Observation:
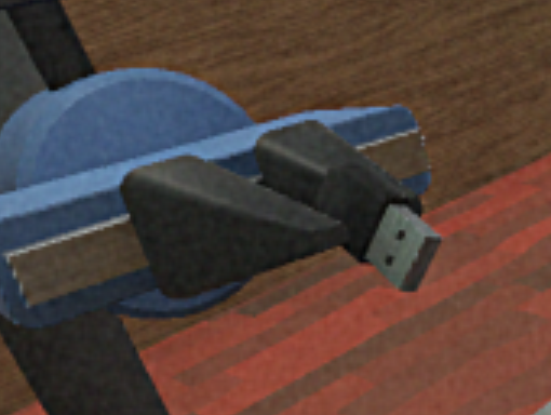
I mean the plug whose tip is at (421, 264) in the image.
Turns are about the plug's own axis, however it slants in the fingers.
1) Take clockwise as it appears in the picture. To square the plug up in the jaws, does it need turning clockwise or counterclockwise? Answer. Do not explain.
Counterclockwise
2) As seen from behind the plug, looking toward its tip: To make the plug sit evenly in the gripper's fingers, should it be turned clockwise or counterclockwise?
Clockwise
